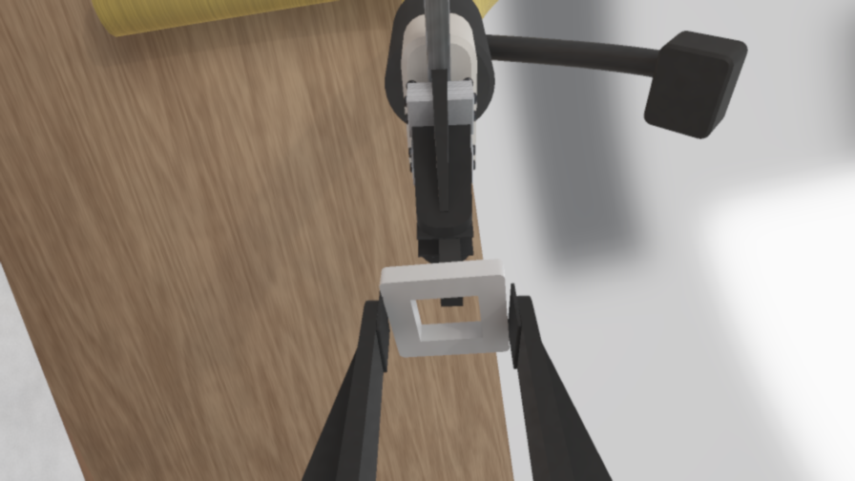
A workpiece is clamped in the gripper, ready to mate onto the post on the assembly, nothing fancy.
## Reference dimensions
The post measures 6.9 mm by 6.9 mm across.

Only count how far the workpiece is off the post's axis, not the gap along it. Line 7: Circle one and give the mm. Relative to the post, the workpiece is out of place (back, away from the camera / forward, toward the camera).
Forward, toward the camera, 1.5 mm
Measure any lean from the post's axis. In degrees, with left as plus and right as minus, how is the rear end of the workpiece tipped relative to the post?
+2°
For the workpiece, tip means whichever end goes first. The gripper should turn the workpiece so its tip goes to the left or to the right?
So the tip goes to the left.
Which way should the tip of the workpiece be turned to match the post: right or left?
Left
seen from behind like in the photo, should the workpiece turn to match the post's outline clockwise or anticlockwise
clockwise
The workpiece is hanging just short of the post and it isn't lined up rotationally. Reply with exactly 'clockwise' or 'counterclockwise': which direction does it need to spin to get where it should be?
clockwise
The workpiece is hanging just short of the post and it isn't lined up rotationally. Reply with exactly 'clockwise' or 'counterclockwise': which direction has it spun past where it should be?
counterclockwise
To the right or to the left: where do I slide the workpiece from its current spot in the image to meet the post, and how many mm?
To the right, 1.2 mm
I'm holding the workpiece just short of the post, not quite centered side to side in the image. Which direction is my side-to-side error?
Leftward.
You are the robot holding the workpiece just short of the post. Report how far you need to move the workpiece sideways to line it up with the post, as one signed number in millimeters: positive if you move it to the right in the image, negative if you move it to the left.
+1.2 mm
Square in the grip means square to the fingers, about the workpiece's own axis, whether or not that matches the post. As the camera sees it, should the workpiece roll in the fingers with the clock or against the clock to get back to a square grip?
with the clock
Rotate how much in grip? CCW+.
-5°
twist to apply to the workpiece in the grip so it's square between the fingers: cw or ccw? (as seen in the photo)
cw
